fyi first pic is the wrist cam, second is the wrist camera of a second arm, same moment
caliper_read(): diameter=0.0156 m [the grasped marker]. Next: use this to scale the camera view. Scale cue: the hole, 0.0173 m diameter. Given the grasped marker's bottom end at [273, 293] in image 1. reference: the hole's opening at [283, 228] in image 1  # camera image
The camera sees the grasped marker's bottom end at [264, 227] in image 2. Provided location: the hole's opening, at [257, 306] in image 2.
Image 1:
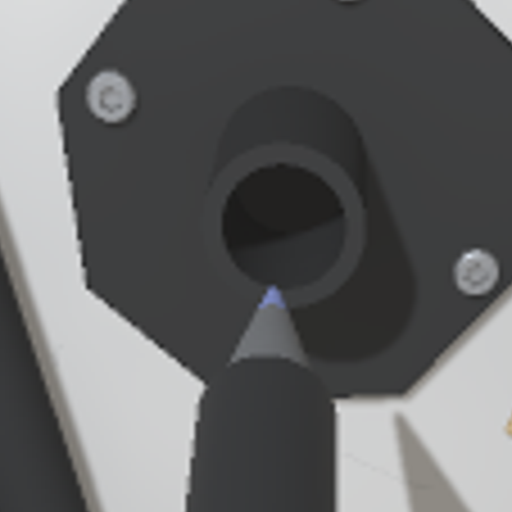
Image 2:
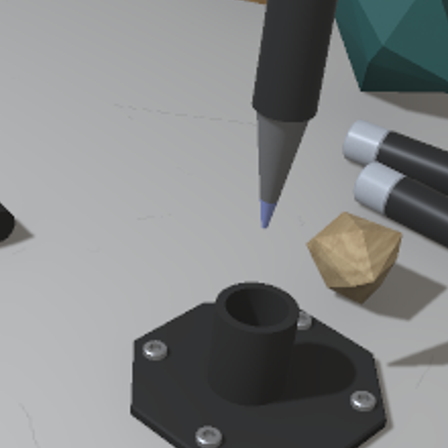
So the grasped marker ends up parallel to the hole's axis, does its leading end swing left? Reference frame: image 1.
no

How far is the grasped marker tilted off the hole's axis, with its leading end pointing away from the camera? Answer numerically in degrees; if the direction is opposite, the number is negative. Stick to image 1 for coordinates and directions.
-1
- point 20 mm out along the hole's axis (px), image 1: [276, 285]
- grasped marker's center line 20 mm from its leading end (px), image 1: [269, 366]
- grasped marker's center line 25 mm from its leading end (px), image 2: [279, 138]
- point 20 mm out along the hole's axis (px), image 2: [266, 244]
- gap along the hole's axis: 25.3 mm
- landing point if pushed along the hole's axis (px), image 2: [253, 306]
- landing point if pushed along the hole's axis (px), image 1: [283, 220]
